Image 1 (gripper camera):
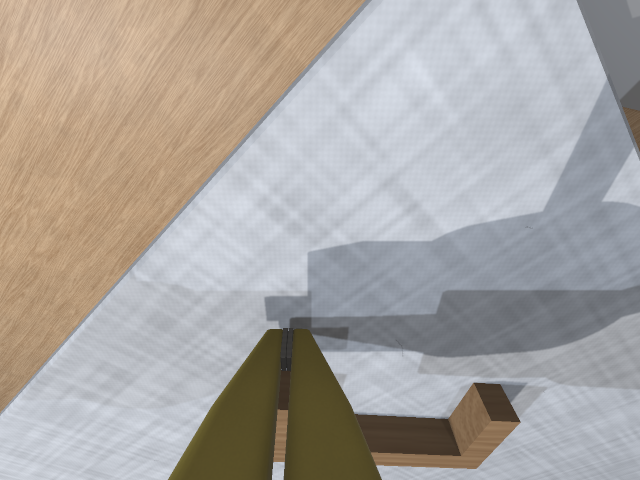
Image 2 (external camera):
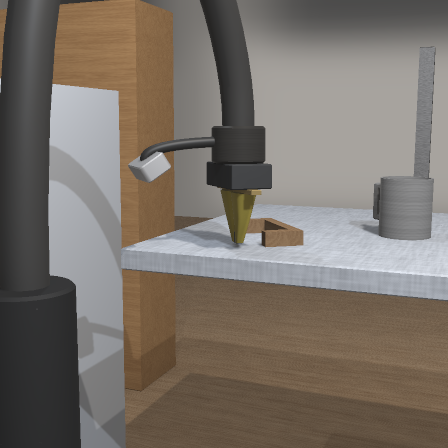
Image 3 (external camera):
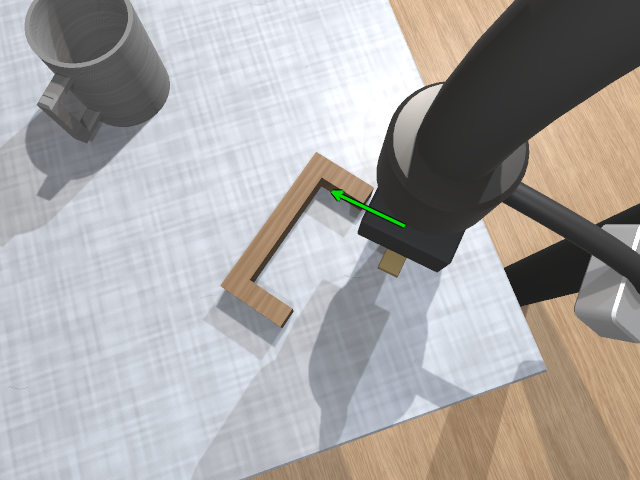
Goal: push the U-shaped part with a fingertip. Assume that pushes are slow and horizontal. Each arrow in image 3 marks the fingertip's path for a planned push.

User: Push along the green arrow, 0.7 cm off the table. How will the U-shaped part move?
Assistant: It slides, and turns counterclockwise by about 15° (seen from above).
